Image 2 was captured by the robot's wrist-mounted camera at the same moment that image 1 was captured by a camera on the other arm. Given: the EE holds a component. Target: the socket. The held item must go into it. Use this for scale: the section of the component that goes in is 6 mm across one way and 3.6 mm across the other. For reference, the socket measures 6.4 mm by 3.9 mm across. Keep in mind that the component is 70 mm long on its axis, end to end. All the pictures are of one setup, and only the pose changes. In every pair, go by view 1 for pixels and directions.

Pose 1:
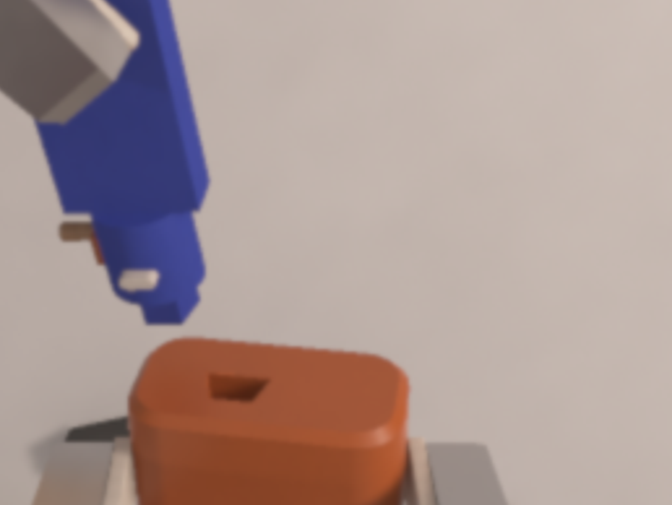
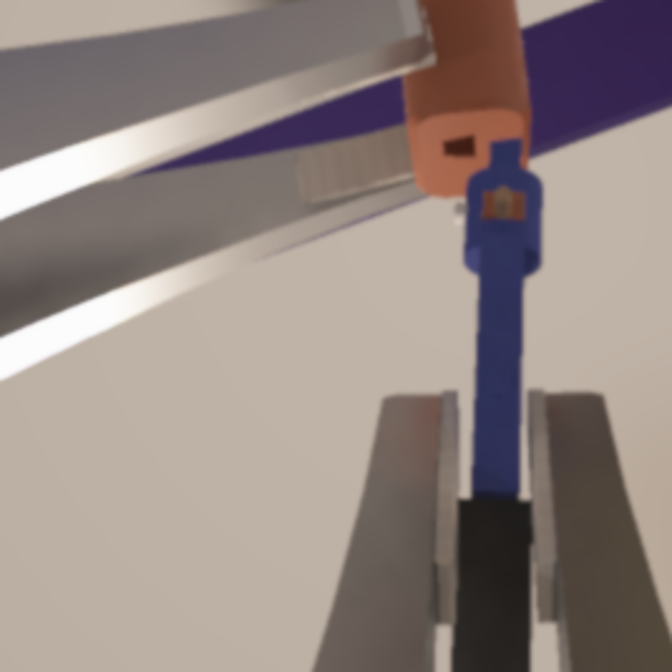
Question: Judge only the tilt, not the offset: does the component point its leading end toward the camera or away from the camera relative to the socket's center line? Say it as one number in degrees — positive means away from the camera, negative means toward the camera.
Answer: 6
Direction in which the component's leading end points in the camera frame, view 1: [0.15, 0.77, 0.62]

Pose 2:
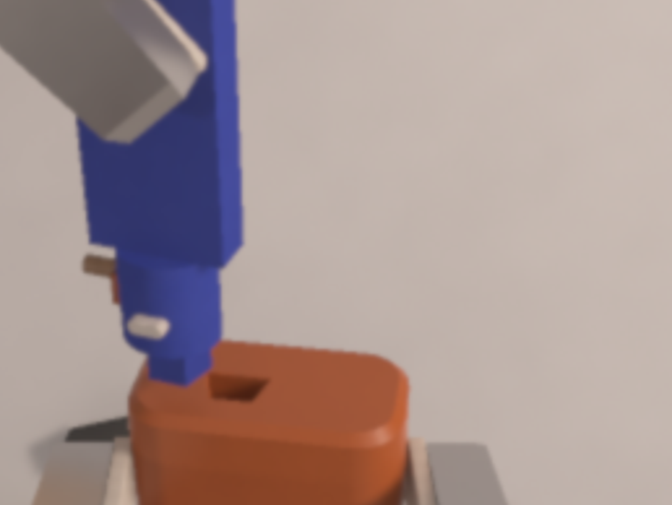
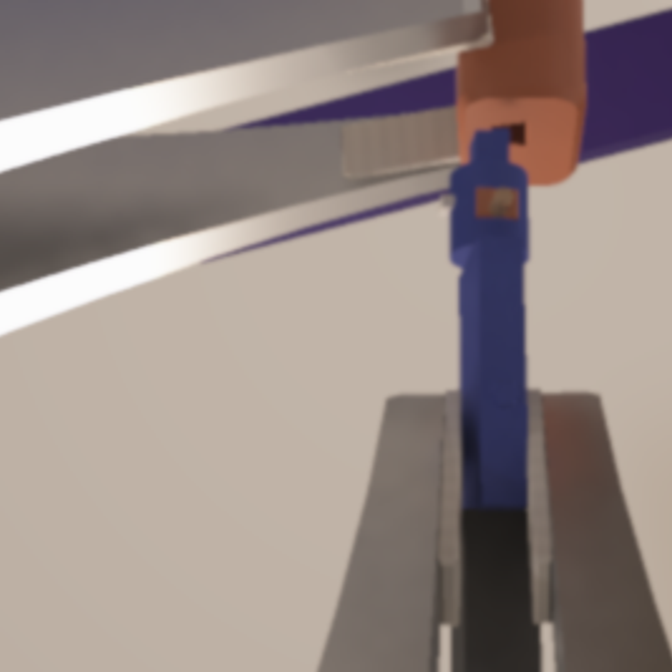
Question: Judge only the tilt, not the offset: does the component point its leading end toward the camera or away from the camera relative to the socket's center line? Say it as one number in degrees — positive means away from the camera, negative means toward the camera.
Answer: -1
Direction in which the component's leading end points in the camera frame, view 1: [0.02, 0.85, 0.52]
